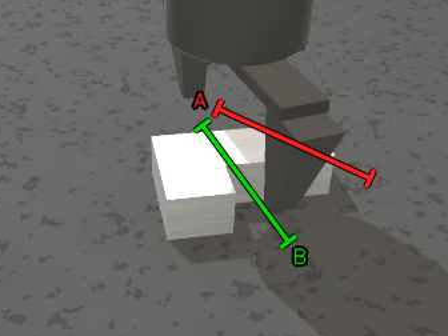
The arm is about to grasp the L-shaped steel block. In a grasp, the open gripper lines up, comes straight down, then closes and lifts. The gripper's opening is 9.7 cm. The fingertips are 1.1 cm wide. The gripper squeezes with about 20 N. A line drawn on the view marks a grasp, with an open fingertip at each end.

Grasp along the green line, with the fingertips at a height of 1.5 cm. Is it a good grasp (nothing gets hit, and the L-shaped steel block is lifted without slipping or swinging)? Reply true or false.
true
